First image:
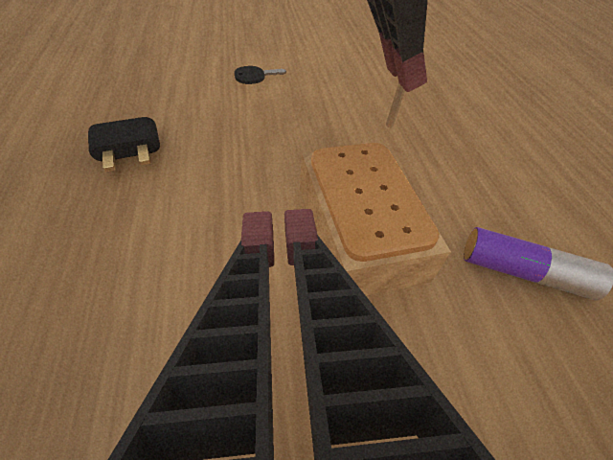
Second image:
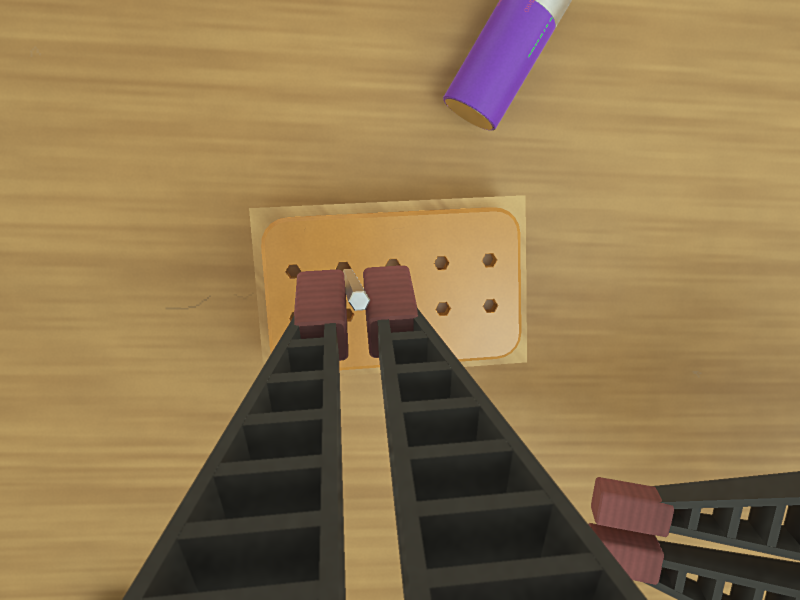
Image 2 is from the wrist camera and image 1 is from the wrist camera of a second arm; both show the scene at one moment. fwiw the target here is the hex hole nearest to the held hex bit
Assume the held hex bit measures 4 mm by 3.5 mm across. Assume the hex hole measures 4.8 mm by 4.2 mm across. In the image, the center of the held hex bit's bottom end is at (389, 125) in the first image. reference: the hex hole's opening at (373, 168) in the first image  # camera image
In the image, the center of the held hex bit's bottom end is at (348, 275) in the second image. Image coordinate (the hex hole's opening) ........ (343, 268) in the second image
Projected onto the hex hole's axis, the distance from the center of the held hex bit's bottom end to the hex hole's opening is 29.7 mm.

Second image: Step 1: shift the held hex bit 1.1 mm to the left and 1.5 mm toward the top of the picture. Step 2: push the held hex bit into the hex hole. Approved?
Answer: No. That move goes the wrong way. Shift the held hex bit 1.1 mm to the left and 1.5 mm toward the bottom of the picture. Then slide it straight in.
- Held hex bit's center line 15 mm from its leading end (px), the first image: (397, 99)
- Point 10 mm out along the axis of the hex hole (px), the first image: (377, 155)
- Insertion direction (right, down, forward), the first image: [-0.06, 0.63, 0.77]
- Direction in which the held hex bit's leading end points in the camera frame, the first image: [-0.09, 0.61, 0.79]
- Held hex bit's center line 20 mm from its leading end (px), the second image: (352, 284)
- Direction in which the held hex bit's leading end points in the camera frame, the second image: [-0.13, -0.14, 0.98]
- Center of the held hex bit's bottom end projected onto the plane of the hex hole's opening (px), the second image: (347, 263)
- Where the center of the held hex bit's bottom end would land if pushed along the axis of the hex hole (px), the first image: (377, 169)
